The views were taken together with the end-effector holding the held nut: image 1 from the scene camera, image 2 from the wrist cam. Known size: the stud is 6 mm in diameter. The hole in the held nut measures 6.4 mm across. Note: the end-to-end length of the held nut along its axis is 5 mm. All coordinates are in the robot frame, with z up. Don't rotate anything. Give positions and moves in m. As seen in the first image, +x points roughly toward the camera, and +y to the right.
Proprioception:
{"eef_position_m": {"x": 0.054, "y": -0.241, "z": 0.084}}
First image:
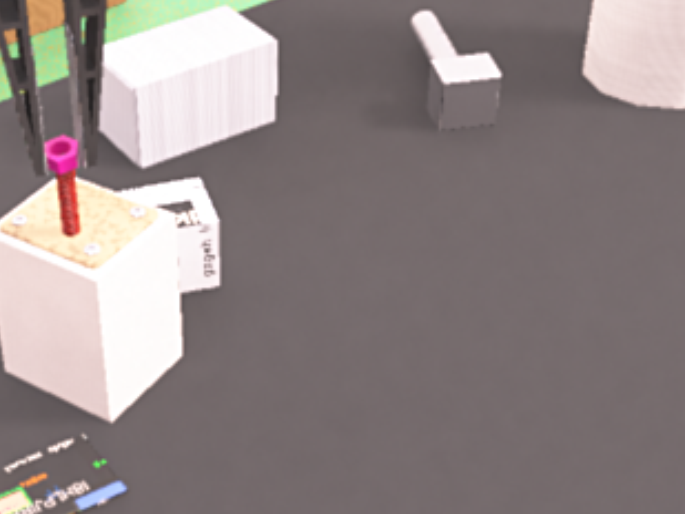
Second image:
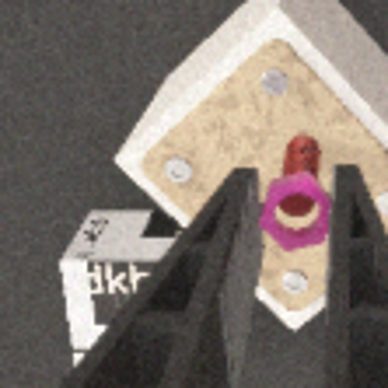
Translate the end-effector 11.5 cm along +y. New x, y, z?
{"x": 0.054, "y": -0.126, "z": 0.084}
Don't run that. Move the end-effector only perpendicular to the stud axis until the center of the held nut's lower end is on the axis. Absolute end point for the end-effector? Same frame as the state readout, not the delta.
{"x": 0.054, "y": -0.241, "z": 0.084}
